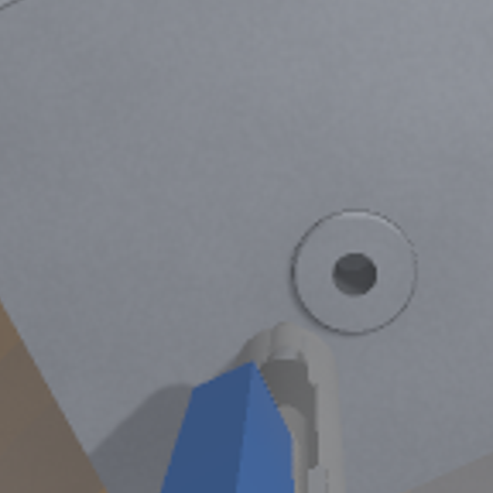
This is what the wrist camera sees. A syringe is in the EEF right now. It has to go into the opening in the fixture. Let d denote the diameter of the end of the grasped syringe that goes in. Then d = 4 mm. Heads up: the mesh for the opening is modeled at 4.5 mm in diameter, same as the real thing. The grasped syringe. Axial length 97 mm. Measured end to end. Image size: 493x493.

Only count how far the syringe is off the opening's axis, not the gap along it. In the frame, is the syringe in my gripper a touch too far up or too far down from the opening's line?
down
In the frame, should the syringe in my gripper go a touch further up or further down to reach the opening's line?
up
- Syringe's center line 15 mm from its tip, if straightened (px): [285, 378]
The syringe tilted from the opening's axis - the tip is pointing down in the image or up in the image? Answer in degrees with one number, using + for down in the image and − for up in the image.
0
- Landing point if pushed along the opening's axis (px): [286, 332]
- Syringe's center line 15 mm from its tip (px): [285, 378]
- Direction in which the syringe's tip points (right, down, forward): [0.00, -0.32, 0.95]
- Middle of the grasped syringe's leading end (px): [286, 336]
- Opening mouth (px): [354, 274]
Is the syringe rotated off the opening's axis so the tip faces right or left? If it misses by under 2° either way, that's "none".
none
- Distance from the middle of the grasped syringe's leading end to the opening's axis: 0.009 m
